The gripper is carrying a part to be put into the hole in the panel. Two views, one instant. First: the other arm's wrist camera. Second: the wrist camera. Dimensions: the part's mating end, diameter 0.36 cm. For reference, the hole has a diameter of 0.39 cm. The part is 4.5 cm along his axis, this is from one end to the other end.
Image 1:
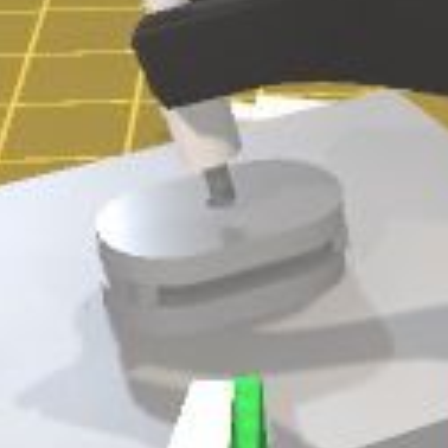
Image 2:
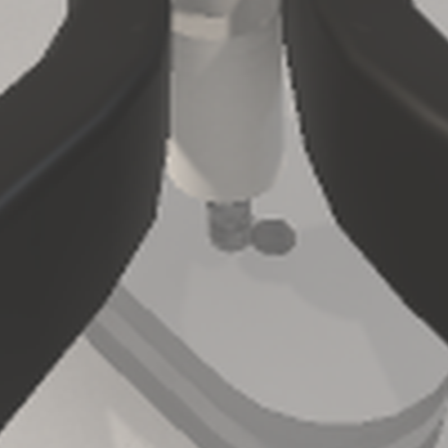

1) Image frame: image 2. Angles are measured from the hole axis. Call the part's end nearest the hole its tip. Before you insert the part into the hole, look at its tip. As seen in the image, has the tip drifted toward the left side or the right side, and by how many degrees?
The right side, 7 degrees

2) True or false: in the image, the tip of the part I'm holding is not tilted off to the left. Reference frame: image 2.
True

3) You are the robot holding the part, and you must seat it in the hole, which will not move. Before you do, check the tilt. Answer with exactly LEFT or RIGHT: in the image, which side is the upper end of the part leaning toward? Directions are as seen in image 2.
LEFT

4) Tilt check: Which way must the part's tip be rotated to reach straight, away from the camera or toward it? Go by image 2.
The tip must be rotated 8° away from the camera.

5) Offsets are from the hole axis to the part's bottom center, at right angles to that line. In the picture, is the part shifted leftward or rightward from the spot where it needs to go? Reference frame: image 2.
It's shifted leftward.

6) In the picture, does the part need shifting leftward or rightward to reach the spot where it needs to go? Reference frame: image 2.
It needs shifting rightward.

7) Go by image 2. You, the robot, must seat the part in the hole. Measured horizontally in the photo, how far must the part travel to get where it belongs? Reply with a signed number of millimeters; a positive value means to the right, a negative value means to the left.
+3.4 mm

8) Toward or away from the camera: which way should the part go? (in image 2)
Away from the camera

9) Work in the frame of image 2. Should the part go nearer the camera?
No
